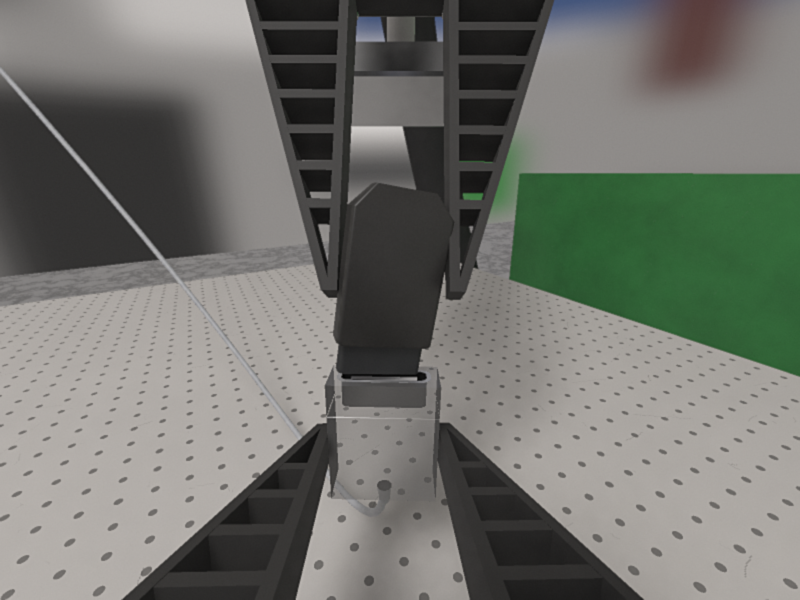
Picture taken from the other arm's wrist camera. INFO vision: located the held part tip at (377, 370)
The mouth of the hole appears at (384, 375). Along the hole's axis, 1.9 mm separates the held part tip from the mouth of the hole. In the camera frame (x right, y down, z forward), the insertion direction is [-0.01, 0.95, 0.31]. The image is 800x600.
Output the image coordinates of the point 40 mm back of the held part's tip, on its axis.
(399, 228)
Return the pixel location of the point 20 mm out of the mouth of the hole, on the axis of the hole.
(384, 309)
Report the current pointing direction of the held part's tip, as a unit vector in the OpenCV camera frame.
[-0.15, 0.95, 0.27]
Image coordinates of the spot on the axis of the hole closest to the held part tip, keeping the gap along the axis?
(384, 369)
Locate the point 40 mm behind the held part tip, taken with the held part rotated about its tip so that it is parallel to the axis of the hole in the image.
(376, 226)
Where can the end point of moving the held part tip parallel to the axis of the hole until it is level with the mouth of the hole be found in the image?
(377, 376)
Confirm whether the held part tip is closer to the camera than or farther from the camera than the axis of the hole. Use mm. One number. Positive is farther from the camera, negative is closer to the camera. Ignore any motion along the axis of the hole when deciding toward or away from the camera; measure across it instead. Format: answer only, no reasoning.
-0.5
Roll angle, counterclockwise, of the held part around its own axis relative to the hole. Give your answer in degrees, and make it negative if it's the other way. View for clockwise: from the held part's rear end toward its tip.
18
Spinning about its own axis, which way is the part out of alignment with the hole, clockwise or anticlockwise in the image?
It's out anticlockwise.
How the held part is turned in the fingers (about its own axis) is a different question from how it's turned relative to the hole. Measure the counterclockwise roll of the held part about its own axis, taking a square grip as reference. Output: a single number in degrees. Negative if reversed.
18
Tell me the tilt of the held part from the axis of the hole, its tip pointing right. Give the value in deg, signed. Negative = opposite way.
-8
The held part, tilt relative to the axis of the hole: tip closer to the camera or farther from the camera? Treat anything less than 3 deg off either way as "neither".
neither
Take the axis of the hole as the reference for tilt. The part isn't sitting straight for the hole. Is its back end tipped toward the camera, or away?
Away
